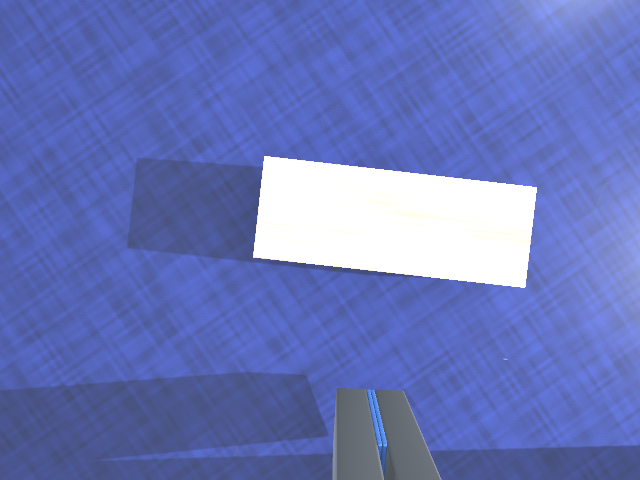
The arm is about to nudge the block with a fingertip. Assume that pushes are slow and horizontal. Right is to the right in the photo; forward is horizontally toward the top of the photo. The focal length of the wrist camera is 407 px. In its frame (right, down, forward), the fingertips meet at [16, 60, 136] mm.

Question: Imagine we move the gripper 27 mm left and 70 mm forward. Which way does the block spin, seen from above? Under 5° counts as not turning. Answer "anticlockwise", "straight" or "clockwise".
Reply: clockwise

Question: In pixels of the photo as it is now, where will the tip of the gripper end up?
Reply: [286, 210]

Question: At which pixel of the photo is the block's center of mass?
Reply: [389, 223]

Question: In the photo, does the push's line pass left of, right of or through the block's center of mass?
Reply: Left of it
